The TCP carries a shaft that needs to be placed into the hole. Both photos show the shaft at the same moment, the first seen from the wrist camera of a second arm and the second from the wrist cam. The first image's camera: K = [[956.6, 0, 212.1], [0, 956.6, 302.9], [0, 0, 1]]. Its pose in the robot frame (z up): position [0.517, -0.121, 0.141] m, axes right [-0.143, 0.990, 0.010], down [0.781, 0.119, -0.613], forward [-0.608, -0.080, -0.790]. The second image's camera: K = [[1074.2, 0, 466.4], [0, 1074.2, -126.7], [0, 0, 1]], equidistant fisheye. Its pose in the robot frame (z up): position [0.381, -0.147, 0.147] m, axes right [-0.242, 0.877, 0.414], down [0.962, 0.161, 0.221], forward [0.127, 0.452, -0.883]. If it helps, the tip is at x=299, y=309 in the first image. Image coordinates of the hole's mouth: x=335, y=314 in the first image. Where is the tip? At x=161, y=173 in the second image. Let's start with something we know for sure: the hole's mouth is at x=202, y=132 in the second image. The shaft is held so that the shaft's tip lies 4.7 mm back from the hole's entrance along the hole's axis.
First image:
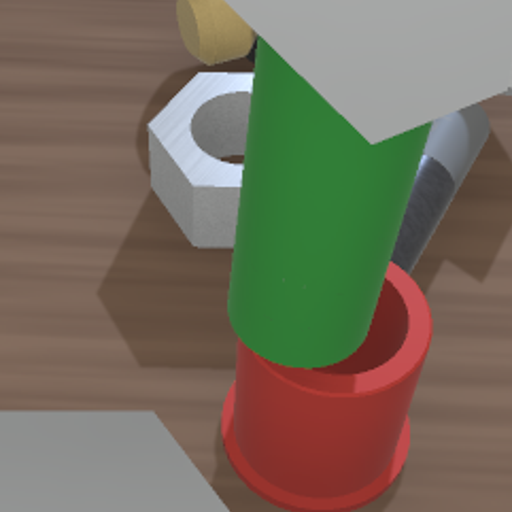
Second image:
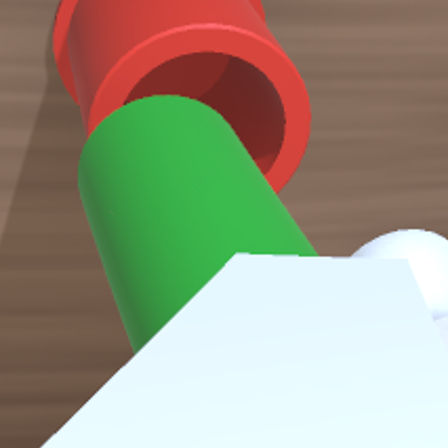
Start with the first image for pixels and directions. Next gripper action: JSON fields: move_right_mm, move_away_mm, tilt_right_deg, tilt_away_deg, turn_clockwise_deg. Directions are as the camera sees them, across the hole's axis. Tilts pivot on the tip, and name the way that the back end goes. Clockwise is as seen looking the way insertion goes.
{"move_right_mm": 5.1, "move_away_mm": 3.8, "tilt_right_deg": -3, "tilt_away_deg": -2, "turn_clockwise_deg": 0}
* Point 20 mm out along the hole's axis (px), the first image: x=353, y=218
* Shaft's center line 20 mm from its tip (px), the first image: x=320, y=205
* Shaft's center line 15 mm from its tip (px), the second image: x=192, y=237
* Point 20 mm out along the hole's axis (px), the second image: x=241, y=215
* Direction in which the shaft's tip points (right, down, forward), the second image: [-0.46, -0.20, 0.86]
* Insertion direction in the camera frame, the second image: [-0.41, -0.22, 0.88]
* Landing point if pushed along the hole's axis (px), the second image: x=154, y=154
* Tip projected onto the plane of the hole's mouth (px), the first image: x=296, y=329
